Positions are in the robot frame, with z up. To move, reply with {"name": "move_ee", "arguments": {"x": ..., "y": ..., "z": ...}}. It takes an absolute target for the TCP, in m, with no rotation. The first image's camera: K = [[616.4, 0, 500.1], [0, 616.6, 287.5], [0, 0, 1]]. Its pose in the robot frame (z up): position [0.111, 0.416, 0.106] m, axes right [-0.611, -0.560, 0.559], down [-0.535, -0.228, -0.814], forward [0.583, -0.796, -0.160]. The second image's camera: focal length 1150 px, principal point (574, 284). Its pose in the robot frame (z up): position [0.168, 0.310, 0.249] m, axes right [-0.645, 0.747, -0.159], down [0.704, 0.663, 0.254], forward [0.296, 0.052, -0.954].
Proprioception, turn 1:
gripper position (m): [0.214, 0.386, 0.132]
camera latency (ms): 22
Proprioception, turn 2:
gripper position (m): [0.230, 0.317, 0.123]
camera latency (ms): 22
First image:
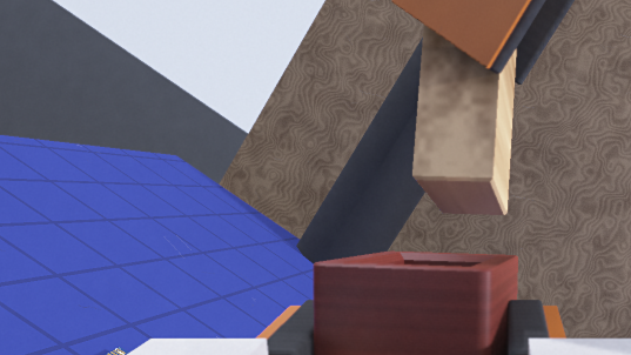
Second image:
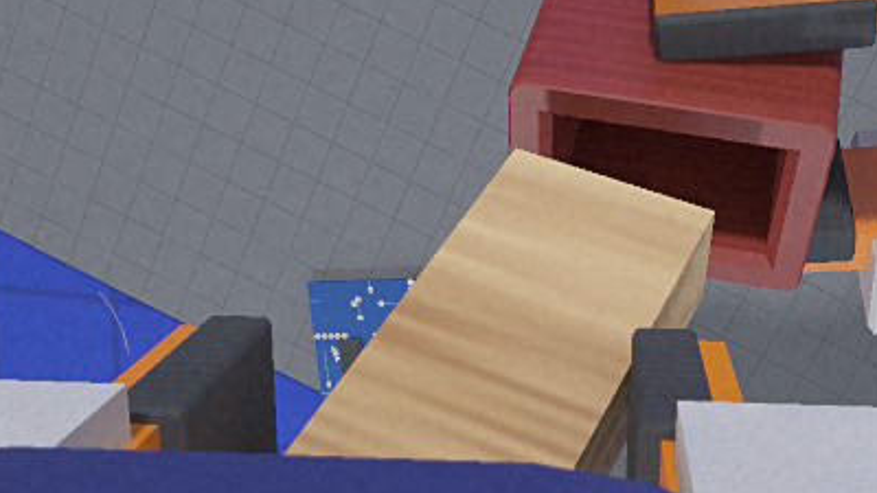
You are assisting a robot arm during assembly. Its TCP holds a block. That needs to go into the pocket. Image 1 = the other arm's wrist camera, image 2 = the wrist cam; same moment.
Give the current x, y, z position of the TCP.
[0.230, 0.317, 0.123]

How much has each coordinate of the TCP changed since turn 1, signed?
[0.016, -0.069, -0.009]

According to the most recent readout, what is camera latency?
22 ms
